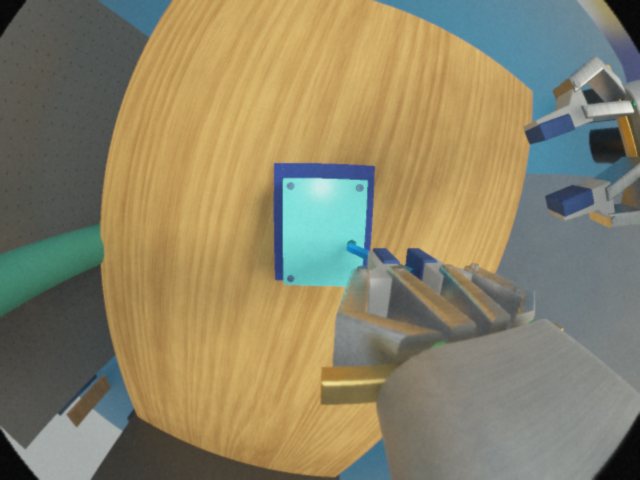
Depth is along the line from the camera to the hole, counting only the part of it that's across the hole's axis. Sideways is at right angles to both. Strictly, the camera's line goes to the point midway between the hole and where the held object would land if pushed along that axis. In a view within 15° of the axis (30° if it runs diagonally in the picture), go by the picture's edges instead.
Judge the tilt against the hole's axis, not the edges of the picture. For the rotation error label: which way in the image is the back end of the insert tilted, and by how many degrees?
Right, 22.8°

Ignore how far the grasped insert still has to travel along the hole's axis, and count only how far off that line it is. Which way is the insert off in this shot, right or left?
It's off to the left.

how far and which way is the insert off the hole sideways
2.2 mm left

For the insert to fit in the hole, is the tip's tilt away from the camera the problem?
No

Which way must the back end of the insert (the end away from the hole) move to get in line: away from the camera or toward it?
Toward it

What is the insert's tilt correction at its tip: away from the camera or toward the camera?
The tip needs 14.2° away from the camera.
